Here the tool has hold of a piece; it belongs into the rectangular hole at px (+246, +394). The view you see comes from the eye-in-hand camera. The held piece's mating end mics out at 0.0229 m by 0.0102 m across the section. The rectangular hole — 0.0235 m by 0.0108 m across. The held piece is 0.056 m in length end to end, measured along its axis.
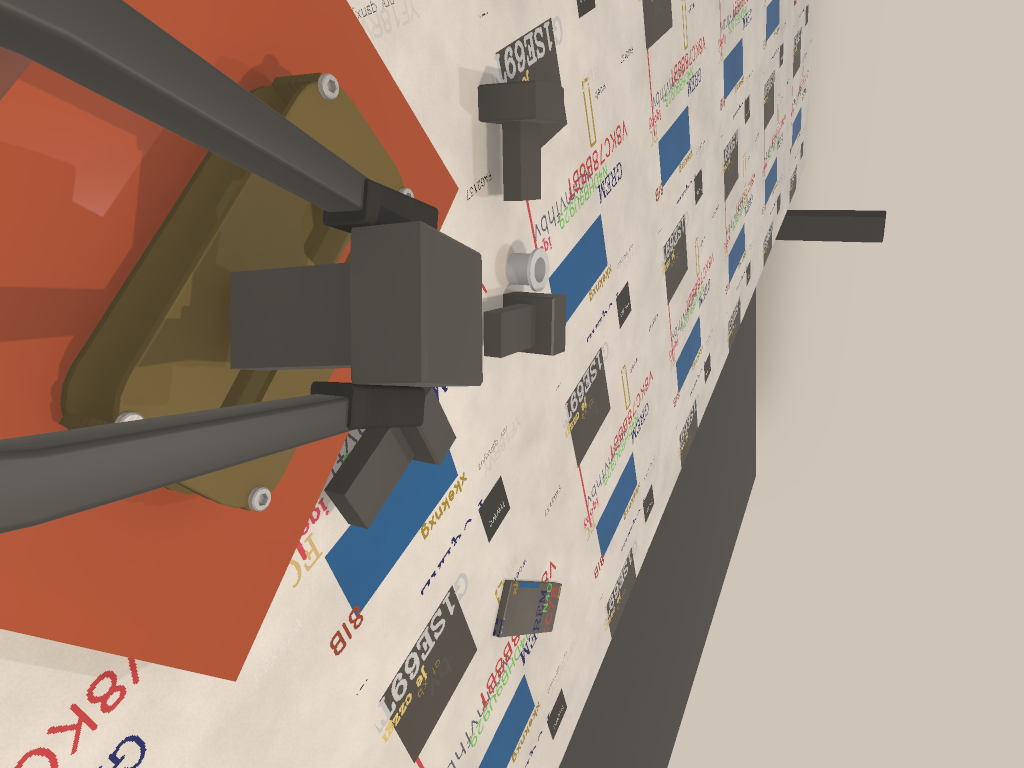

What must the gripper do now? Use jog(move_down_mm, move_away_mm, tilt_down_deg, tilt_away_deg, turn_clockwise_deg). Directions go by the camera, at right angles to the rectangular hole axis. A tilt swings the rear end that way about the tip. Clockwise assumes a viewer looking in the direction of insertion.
jog(17.6, 9.2, 9, -9, 27)

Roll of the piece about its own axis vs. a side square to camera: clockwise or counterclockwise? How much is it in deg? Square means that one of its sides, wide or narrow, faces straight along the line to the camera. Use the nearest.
8° clockwise

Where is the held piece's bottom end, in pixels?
(245, 322)

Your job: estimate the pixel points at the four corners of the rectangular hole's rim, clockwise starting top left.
(253, 344), (279, 365), (239, 443), (210, 425)

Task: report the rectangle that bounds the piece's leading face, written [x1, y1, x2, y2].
[230, 272, 259, 370]

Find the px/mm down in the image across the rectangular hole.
3.9

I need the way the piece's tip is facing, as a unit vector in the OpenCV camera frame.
[-0.95, 0.02, 0.32]

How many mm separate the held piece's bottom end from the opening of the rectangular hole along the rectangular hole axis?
5.9 mm

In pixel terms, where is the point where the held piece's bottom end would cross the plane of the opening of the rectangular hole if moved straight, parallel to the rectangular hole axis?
(228, 320)

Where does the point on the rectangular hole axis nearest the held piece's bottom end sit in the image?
(263, 397)

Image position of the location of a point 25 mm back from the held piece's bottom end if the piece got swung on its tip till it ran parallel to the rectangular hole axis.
(323, 331)
